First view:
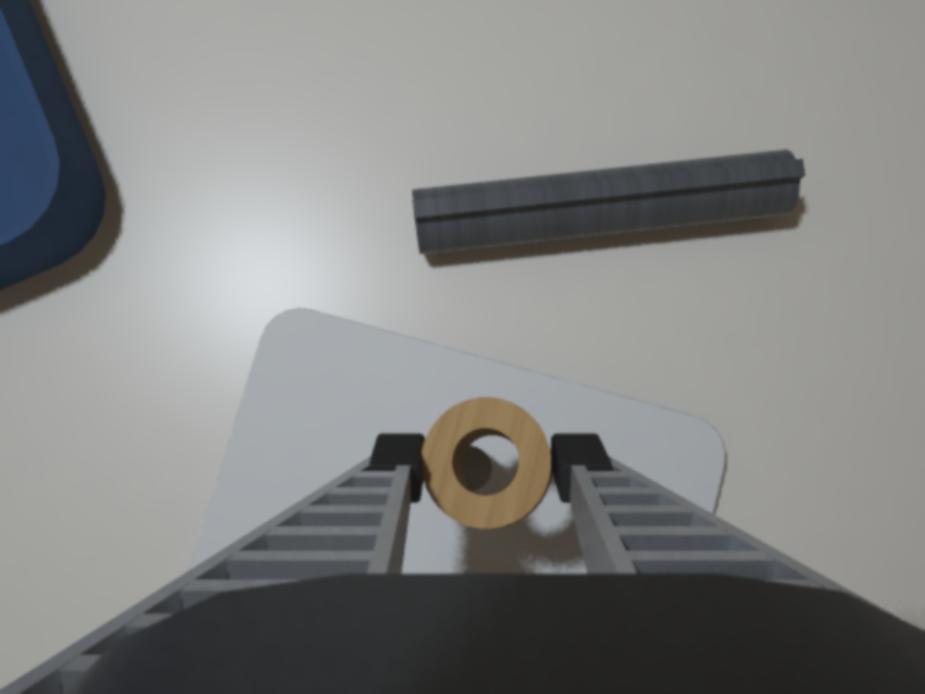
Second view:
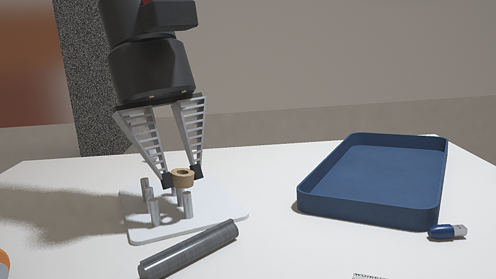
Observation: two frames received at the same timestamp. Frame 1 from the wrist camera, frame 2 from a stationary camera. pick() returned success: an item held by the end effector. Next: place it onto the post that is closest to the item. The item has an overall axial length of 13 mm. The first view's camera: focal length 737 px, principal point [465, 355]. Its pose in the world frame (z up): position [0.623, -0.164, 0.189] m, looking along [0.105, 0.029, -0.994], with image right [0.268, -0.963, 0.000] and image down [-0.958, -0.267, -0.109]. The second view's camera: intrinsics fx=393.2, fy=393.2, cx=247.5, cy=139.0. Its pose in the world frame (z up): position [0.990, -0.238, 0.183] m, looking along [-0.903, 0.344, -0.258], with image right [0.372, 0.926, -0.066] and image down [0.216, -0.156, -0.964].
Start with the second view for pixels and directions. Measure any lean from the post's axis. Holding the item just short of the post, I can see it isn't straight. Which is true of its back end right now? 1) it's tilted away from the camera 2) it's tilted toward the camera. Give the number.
2
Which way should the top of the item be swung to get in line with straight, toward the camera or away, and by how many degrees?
Away from the camera, 2.3°
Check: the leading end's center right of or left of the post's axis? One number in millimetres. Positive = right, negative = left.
-3.5
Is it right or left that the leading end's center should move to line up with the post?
Right
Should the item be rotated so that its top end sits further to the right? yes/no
no
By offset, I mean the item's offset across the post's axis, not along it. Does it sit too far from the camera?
No.
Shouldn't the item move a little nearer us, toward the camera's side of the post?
No
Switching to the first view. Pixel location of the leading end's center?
[492, 466]
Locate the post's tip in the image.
[469, 468]
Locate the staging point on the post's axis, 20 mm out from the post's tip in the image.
[470, 473]
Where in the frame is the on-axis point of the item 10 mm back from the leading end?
[486, 462]
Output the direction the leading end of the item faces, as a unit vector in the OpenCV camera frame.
[0.13, 0.22, 0.97]
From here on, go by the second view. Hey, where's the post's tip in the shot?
[186, 192]
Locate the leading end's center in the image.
[181, 184]
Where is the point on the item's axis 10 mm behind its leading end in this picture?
[182, 174]
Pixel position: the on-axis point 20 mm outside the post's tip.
[184, 174]
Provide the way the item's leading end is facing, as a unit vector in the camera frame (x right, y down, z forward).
[-0.11, 0.96, 0.26]
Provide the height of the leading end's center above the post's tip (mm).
10.8 mm
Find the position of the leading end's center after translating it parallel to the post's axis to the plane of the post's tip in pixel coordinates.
[182, 194]
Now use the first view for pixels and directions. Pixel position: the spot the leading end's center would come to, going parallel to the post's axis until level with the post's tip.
[490, 464]
